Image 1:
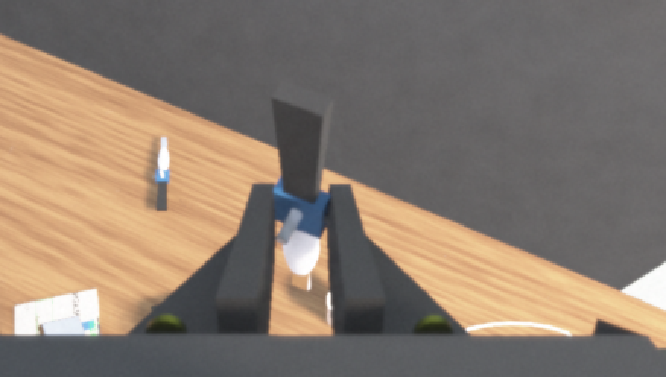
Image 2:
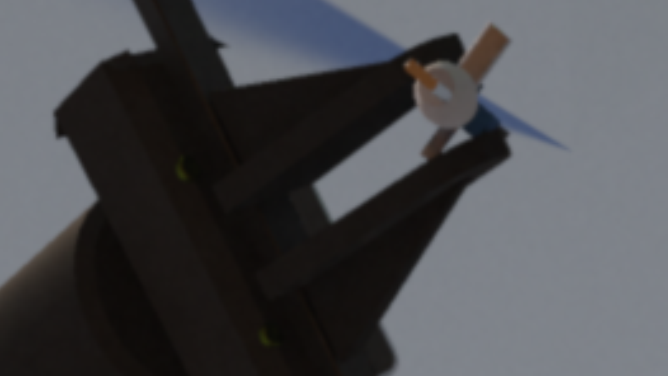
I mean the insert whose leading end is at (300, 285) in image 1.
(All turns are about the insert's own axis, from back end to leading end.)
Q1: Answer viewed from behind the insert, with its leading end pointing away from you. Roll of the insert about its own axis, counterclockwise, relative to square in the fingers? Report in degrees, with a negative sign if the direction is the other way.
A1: -25
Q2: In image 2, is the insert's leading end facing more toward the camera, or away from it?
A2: toward
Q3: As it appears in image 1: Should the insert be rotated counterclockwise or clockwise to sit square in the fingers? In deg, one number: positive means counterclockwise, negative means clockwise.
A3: 25
